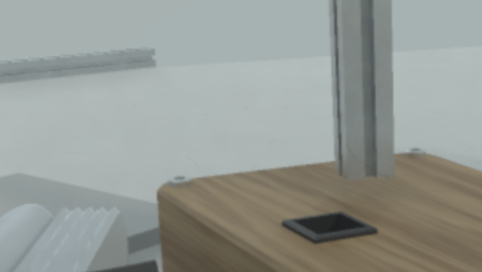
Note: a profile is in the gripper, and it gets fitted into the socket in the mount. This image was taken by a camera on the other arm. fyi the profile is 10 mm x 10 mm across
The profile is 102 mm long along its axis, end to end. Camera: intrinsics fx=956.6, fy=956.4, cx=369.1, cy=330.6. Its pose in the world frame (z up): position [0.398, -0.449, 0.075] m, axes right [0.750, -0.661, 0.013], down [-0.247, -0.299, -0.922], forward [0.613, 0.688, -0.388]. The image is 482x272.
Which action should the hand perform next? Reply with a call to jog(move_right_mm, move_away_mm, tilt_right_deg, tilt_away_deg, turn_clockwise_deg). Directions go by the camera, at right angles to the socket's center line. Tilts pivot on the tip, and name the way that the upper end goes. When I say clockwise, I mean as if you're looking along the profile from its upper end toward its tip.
jog(-6.8, -25.0, 2, -4, -15)

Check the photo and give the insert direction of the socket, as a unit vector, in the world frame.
[0.00, 0.00, -1.00]

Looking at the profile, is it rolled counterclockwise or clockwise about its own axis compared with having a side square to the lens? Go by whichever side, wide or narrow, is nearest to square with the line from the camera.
Counterclockwise

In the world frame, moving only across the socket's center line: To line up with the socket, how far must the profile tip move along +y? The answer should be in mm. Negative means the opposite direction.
-14.7

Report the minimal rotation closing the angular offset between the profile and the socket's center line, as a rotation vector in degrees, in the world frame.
[5, -1, 0]

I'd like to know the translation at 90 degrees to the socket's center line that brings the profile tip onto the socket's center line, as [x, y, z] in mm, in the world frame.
[-21.3, -14.7, 0.0]
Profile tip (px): x=364, y=175
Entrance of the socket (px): x=329, y=223
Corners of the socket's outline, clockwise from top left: x=291, y=220, x=339, y=213, x=367, y=226, x=318, y=234
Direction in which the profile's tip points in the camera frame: [0.03, 0.95, 0.32]
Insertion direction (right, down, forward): [-0.01, 0.92, 0.39]
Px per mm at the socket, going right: 5.4

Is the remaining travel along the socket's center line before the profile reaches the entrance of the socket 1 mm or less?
No
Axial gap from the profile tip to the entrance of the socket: 3.1 mm
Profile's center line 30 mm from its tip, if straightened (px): x=366, y=23
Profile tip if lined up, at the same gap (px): x=329, y=207
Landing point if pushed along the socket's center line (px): x=364, y=189
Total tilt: 5 degrees
